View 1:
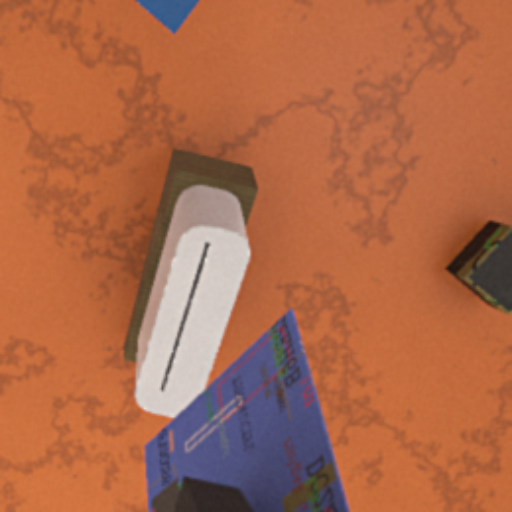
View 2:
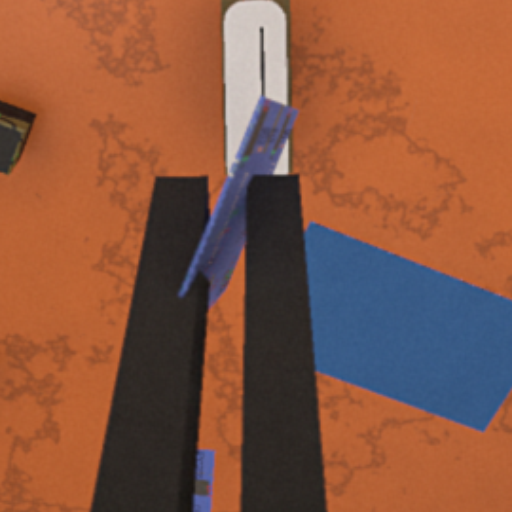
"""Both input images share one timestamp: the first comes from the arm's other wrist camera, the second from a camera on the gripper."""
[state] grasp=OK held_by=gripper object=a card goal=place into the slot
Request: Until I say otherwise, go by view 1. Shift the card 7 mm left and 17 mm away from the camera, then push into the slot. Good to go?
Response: Not yet. Swing the card's back end 3° left and 11° toward the camera, pivoting on its tip. Twist it 23° counterclockwise, as seen from its back end. Then make that move, and slide it straight in.
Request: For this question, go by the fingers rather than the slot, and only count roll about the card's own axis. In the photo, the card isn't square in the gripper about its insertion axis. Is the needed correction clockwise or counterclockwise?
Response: Counterclockwise
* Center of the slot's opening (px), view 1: (183, 321)
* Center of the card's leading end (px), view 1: (212, 383)
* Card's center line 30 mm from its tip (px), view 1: (227, 474)
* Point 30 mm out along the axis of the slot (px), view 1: (185, 367)
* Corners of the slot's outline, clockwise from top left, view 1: (205, 246), (208, 247), (164, 388), (161, 387)
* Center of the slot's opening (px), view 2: (263, 101)
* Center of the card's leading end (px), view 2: (261, 198)
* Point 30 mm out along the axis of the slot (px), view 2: (263, 113)
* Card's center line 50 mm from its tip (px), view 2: (235, 216)
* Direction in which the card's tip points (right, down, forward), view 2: [0.11, 0.10, 0.99]
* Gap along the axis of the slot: 69 mm
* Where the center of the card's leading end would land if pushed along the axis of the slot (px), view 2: (261, 151)
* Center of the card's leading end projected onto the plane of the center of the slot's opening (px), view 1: (202, 269)
